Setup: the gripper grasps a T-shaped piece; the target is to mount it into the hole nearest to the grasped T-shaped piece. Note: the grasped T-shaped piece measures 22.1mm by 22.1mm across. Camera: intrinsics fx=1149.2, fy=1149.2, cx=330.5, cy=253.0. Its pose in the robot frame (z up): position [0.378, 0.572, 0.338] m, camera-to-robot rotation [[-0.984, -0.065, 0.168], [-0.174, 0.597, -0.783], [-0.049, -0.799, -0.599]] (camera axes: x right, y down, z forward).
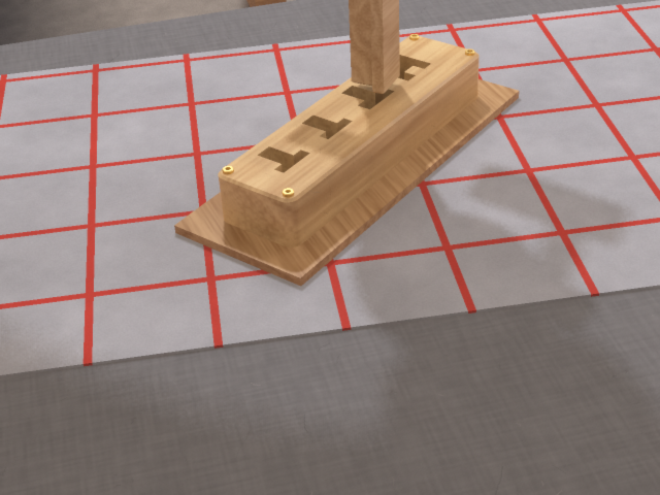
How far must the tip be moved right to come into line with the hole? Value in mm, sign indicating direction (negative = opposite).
-5.0
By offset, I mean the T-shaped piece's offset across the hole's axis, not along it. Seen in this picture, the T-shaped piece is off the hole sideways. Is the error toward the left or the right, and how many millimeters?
Toward the right, 5.0 mm
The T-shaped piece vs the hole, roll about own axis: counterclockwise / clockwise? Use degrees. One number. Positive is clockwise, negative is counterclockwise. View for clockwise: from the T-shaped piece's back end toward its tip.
-11
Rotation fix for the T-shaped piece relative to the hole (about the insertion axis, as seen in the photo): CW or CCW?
CW
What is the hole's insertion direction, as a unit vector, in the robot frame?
[0.00, 0.00, -1.00]
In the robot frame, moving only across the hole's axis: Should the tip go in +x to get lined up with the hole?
Yes
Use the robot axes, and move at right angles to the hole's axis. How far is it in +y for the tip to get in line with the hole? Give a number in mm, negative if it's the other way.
6.6
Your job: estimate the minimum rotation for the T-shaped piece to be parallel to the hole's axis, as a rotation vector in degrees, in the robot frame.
[-1, 0, 0]
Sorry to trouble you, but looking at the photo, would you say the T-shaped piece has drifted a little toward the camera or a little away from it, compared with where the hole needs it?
away
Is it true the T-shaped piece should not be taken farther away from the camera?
Yes
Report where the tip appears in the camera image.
[373, 83]
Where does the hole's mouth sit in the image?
[364, 94]
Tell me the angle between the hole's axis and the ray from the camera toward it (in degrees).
61
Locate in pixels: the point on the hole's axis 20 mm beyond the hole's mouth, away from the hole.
[363, 61]
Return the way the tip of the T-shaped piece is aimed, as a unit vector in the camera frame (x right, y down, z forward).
[0.04, 0.81, 0.58]
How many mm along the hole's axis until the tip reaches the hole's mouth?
3.7 mm
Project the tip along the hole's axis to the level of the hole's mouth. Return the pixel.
[373, 89]
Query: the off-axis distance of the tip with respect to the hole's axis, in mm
7.7
